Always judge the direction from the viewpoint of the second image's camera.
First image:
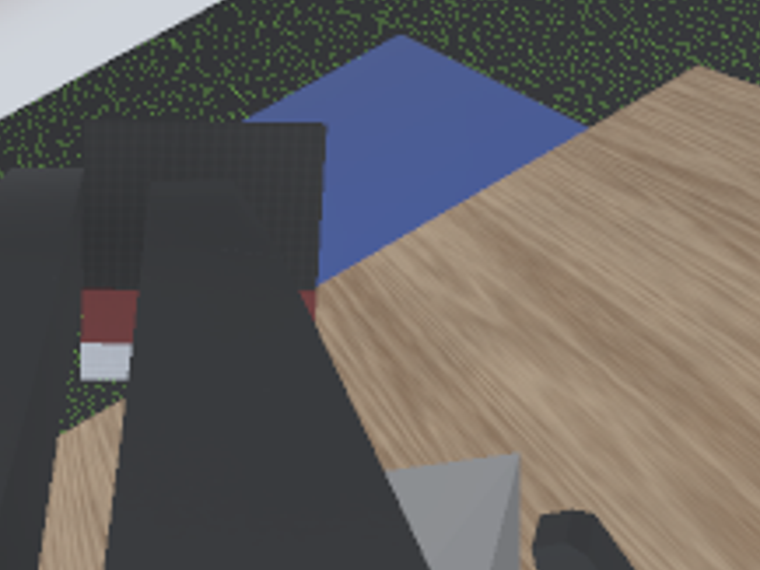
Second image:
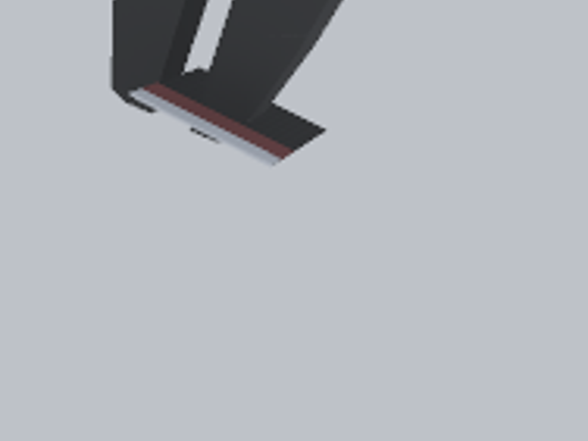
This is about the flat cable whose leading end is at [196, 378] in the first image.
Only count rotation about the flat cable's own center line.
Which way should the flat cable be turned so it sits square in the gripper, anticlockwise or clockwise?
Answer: anticlockwise

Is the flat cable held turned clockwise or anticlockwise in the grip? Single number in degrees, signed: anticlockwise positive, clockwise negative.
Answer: -3
